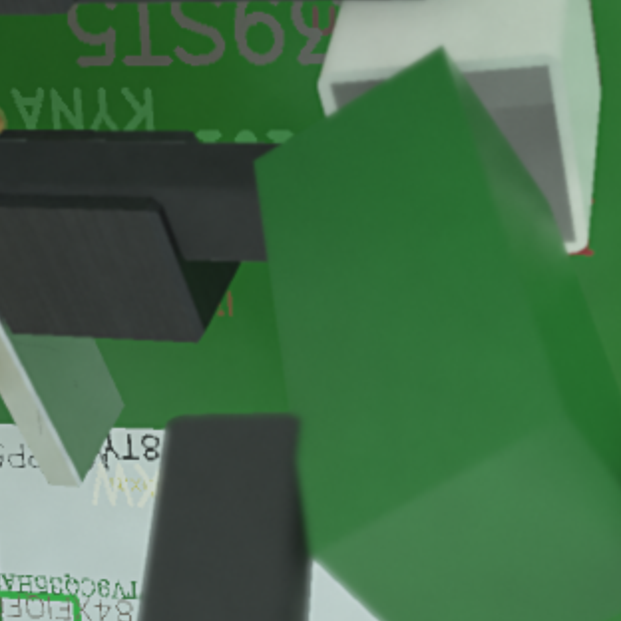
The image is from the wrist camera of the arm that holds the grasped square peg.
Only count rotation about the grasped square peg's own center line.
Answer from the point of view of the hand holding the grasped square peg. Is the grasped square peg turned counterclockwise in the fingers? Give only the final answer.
Yes

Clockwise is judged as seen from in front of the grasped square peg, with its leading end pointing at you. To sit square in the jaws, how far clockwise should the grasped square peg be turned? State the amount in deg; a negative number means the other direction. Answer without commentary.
-28.8

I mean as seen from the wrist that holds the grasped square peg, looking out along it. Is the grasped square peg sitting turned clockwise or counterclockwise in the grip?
Counterclockwise
